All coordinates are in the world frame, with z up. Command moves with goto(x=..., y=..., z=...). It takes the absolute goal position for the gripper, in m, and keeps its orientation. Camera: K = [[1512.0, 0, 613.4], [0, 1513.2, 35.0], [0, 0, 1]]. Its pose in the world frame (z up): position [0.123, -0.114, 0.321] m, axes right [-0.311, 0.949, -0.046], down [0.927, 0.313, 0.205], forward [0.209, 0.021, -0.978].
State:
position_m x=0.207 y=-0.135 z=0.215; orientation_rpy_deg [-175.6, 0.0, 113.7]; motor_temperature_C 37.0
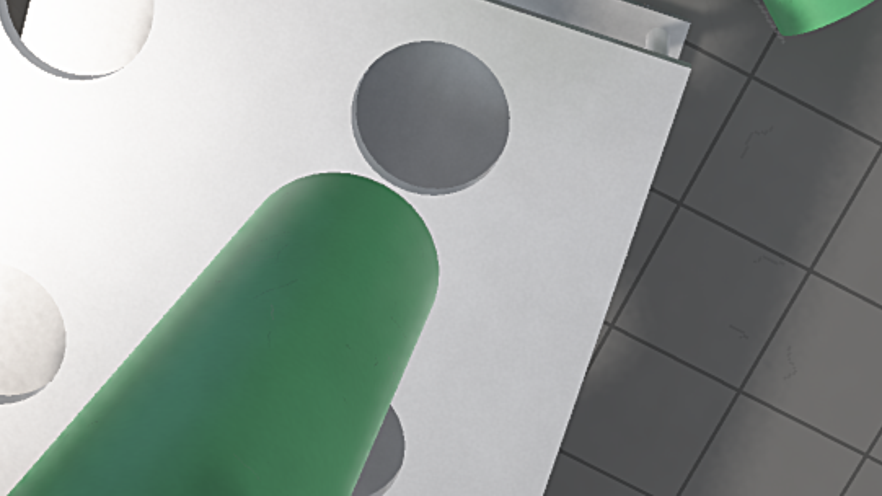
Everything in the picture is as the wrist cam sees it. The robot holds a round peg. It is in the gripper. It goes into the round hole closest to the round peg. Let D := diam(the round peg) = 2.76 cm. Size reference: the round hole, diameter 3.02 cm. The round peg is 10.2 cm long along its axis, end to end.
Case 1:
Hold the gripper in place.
goto(x=0.207, y=-0.135, z=0.215)
